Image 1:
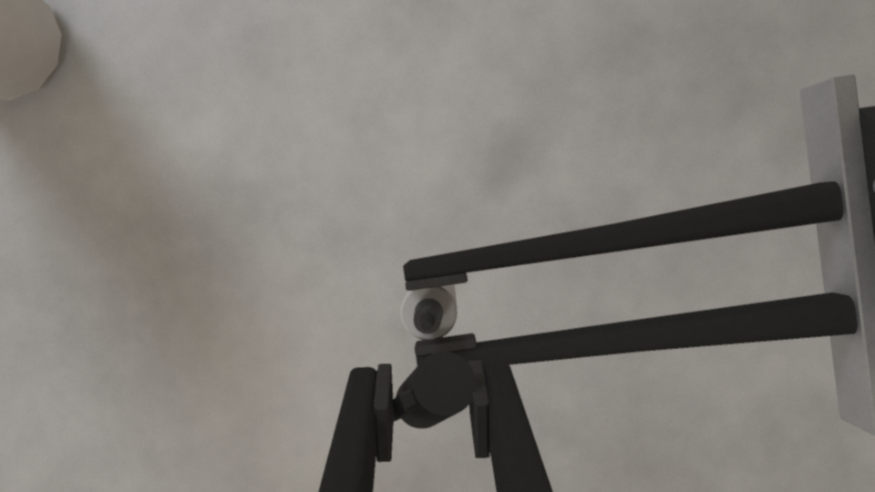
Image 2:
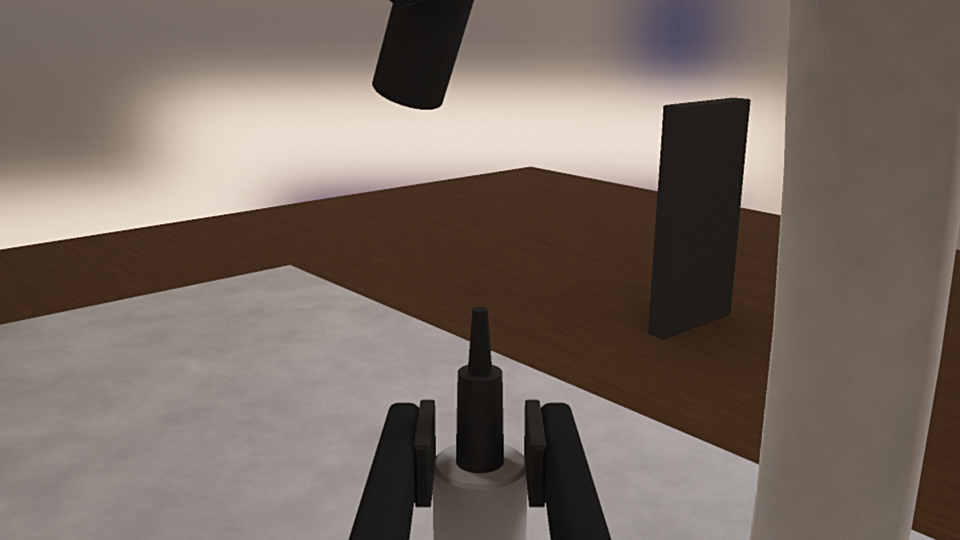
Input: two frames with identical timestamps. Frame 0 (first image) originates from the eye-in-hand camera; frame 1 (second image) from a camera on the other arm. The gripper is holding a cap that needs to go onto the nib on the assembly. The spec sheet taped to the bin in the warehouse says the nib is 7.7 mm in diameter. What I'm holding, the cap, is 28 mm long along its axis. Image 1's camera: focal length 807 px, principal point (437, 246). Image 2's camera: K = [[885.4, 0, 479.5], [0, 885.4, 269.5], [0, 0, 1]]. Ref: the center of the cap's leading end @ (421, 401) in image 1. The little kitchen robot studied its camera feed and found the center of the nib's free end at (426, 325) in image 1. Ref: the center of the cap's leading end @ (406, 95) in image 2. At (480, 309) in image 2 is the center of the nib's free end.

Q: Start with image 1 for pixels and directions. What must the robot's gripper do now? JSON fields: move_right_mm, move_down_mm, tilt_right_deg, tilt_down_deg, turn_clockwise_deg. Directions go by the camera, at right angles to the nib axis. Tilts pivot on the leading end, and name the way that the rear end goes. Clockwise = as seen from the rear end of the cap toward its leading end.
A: {"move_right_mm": 0.1, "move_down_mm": -10.4, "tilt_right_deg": -9, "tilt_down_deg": 19, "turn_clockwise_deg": 0}

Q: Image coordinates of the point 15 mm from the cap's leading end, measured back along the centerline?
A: (432, 392)

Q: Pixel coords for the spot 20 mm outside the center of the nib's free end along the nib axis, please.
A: (423, 339)

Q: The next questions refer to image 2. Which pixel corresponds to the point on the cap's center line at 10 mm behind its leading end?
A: (426, 27)

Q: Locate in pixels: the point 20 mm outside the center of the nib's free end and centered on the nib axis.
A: (480, 177)

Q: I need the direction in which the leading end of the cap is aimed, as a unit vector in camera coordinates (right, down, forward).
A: [-0.30, 0.83, 0.47]

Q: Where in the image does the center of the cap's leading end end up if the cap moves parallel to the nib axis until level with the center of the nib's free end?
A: (411, 305)

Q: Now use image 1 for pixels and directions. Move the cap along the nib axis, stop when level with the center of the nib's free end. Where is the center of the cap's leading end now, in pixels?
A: (425, 370)
